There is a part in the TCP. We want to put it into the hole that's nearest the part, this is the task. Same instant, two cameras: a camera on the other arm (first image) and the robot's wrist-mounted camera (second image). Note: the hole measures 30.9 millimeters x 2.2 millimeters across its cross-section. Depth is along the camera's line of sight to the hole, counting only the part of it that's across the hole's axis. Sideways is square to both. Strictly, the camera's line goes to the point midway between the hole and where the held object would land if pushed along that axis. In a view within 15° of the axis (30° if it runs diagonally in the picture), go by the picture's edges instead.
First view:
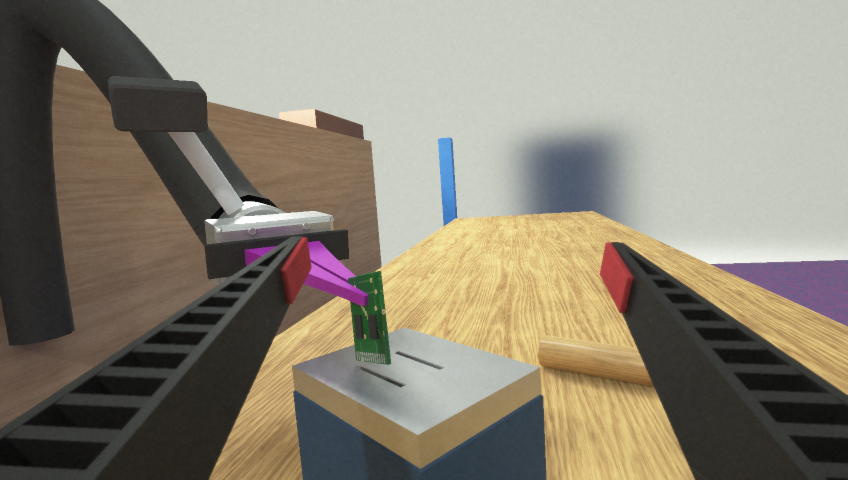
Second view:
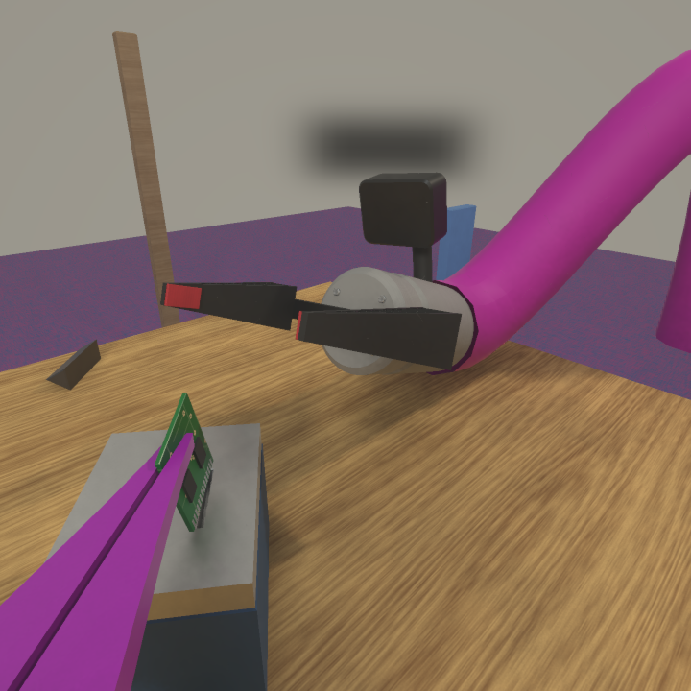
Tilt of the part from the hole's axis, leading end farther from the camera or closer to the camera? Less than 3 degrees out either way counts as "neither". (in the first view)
Closer
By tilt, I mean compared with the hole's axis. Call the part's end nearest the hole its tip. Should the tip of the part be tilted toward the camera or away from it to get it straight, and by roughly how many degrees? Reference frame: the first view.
Away from the camera, 14°
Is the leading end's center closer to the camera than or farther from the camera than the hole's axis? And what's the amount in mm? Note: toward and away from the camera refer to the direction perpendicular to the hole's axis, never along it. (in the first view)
3 mm farther
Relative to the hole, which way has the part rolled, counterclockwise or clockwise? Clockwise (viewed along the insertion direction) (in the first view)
Clockwise
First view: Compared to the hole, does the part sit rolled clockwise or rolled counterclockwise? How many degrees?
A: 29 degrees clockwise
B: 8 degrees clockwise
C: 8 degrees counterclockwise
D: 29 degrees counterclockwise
B
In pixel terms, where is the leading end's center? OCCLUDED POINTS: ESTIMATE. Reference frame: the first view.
(372, 362)
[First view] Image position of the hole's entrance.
(379, 375)
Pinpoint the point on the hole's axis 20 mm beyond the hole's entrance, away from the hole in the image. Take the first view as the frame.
(375, 328)
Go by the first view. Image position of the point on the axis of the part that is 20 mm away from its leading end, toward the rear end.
(367, 314)
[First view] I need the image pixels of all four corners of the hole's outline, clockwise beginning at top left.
(356, 366), (360, 365), (404, 384), (400, 386)
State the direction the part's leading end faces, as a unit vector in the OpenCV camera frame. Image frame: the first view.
[0.12, 0.99, -0.11]
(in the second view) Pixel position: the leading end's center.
(202, 493)
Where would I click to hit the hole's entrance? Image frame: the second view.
(205, 496)
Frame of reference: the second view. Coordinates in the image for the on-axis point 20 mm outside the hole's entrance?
(198, 453)
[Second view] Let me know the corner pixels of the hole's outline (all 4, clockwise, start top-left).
(207, 469), (212, 469), (202, 527), (196, 527)
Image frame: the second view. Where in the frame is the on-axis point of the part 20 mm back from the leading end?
(186, 459)
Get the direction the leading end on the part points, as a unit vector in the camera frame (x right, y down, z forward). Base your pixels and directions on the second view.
[0.08, 0.79, 0.61]
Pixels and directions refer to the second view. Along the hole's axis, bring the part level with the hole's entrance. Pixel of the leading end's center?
(204, 503)
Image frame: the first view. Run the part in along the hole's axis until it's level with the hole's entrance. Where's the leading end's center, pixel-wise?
(373, 372)
